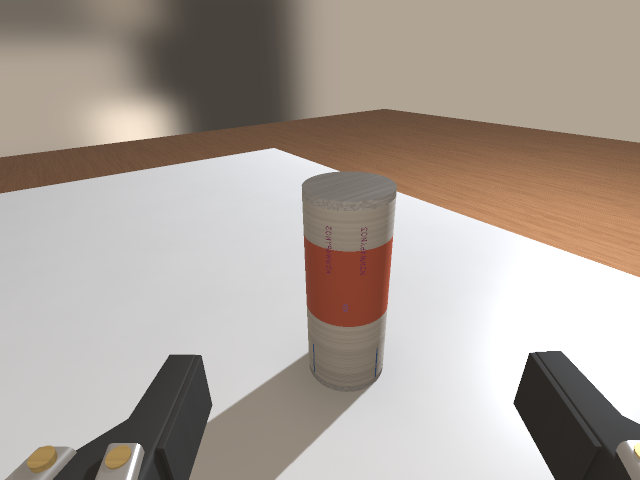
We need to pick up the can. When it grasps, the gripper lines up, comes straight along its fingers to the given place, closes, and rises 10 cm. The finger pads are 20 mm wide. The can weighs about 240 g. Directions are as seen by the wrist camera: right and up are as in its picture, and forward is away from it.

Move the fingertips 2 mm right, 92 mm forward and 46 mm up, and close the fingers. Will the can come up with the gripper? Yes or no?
No
